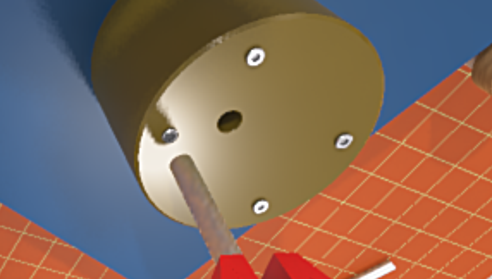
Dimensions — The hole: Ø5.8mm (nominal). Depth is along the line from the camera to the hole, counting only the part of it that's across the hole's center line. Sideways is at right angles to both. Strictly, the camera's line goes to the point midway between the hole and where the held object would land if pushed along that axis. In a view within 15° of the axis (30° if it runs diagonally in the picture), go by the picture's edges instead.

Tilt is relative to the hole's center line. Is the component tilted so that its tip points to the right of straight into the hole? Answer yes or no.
yes
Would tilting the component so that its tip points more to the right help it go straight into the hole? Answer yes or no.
no
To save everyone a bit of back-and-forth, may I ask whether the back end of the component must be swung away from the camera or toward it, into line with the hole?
Toward
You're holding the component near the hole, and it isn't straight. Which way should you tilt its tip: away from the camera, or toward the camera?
away
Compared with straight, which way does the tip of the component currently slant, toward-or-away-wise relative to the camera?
Toward the camera
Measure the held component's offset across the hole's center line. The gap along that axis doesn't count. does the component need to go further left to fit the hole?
no
